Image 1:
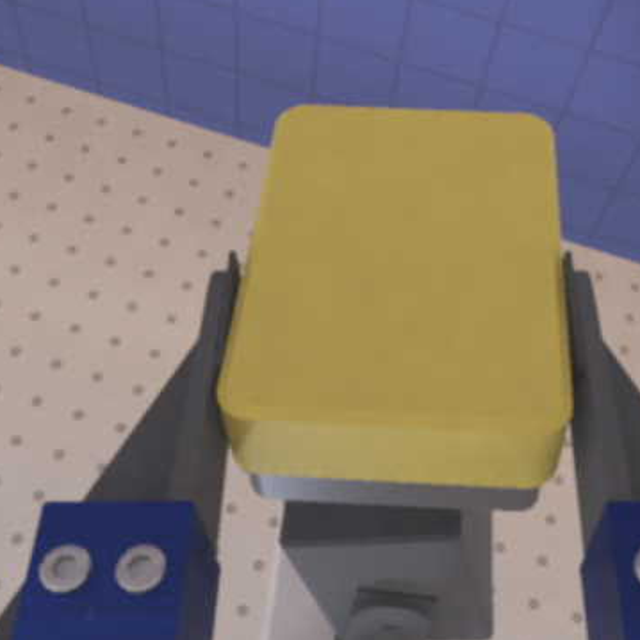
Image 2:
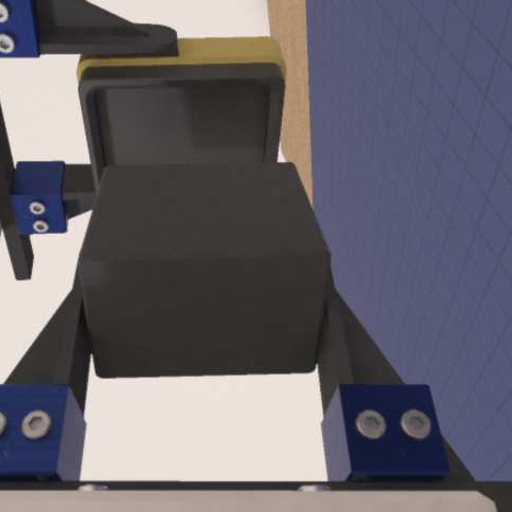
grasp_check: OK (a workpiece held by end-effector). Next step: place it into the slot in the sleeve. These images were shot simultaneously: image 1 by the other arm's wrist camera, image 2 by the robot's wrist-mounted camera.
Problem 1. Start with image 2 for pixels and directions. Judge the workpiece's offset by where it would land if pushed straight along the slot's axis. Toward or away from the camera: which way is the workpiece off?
Away from the camera
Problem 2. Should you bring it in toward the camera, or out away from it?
In toward the camera
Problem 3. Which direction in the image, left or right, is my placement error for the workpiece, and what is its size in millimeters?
Right, 4.0 mm
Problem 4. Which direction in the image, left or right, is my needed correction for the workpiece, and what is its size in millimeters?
Left, 4.0 mm
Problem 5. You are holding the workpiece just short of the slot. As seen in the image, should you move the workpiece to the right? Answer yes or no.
No
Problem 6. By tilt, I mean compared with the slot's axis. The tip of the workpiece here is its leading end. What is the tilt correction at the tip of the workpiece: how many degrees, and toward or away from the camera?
11.7° toward the camera
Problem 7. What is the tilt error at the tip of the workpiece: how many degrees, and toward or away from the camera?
11.7° away from the camera
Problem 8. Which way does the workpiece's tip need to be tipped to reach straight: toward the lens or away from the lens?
Toward the lens, by 11.7°.
